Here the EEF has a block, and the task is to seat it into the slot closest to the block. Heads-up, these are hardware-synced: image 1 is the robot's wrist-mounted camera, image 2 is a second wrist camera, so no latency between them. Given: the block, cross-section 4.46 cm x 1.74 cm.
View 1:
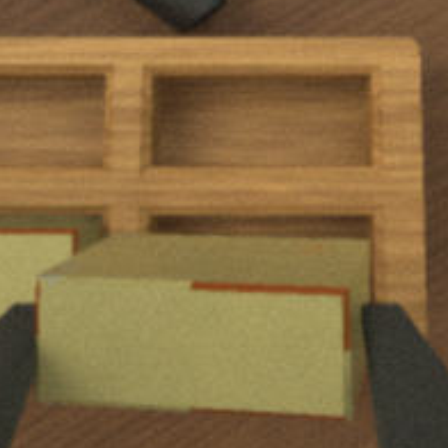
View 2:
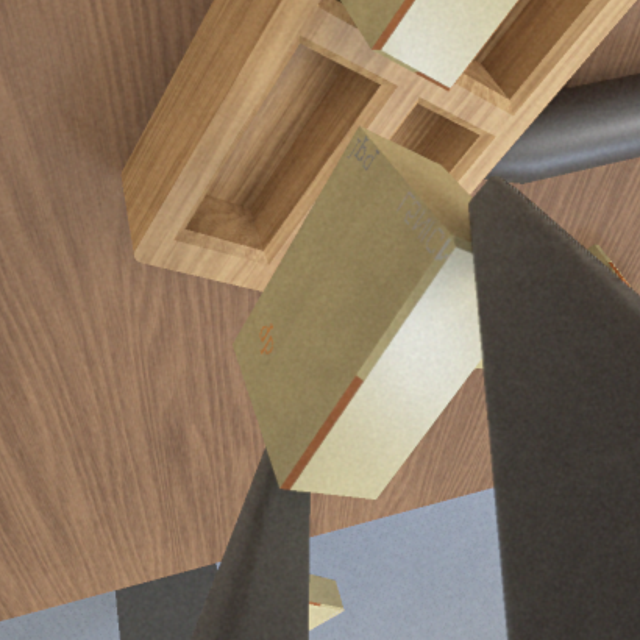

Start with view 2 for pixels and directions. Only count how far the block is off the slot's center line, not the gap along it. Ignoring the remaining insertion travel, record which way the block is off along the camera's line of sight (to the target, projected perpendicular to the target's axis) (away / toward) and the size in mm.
Toward, 2 mm

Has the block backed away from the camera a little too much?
No

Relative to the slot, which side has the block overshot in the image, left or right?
Right

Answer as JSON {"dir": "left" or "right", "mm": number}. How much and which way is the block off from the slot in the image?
{"dir": "right", "mm": 3}

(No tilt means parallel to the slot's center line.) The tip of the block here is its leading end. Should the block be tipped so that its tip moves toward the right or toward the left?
Its tip should move toward the right.

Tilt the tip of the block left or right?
Right

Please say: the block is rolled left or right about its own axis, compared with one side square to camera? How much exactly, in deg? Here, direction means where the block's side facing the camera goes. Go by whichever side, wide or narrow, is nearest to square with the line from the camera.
34° left

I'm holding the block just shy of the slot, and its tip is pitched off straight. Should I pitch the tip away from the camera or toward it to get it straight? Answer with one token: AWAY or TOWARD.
TOWARD

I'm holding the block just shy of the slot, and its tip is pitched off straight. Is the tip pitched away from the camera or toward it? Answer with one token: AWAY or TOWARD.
AWAY
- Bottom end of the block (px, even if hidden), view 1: x=240, y=286
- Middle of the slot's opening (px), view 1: x=261, y=264
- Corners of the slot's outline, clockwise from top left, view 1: x=148, y=215, x=374, y=215, x=376, y=313, x=146, y=313
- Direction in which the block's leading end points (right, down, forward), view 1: [0.17, 0.08, 0.98]
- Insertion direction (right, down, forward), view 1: [0.00, 0.16, 0.99]
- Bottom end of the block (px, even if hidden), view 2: x=332, y=254
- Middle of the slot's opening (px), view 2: x=281, y=165
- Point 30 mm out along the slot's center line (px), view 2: x=322, y=269
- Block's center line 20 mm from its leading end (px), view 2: x=373, y=323
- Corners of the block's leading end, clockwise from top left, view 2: x=359, y=130, x=432, y=165, x=311, y=355, x=238, y=338
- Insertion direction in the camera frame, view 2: [-0.32, -0.72, 0.62]
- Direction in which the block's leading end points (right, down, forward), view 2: [-0.36, -0.57, 0.74]
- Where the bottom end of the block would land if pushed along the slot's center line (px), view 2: x=291, y=153
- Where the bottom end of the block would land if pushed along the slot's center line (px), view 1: x=245, y=263
